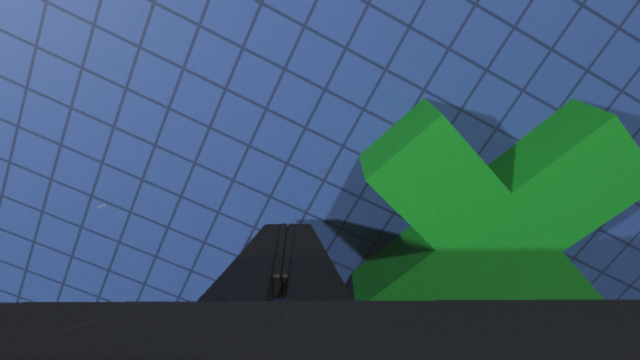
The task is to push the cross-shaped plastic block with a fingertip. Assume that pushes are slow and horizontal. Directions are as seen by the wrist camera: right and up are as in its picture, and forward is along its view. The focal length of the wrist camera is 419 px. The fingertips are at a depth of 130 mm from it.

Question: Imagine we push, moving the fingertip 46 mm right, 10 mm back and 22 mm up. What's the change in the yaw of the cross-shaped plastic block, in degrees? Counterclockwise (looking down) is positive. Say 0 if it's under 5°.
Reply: -27

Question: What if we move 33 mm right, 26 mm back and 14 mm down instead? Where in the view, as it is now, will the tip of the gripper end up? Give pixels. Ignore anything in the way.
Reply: (412, 304)

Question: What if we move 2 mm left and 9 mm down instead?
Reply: (280, 263)
